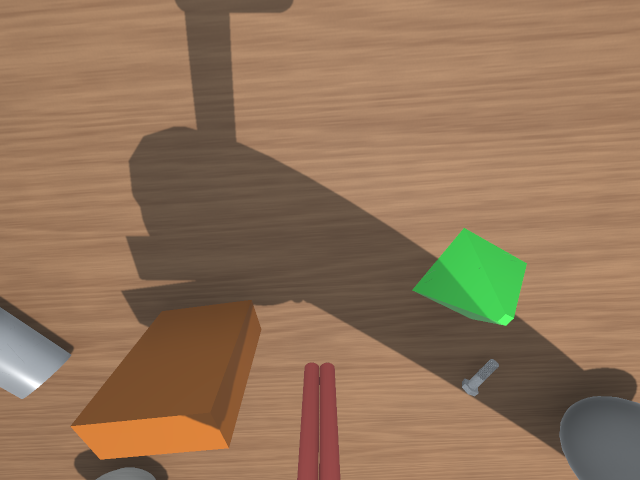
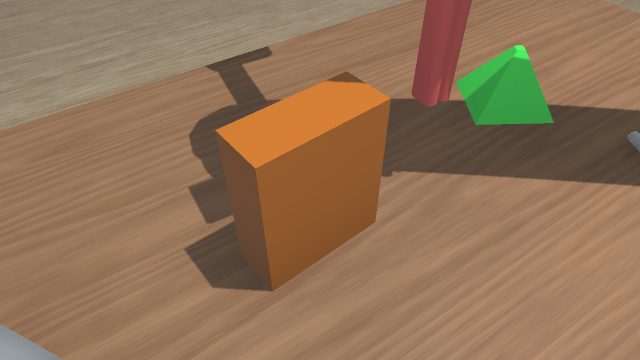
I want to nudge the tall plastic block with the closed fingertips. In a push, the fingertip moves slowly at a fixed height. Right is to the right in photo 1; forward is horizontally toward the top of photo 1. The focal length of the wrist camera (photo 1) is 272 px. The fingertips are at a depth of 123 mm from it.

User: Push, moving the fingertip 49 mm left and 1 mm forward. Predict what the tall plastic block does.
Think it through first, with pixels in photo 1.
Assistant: The push goes from [319, 371] to [210, 369].
In photo 1, it goes mostly left.
The center of mass is at [188, 366]. Projected to the push's height, it's at [178, 386].
The push's line passes above the center of mass.
Pushing left, above the center of mass, turns it counterclockwise.
Answer: It slides, and turns counterclockwise by about 10° (seen from above).

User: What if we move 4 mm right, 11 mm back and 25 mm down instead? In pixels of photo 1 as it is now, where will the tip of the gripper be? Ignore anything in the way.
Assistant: [327, 346]

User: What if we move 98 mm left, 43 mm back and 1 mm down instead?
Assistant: [133, 426]
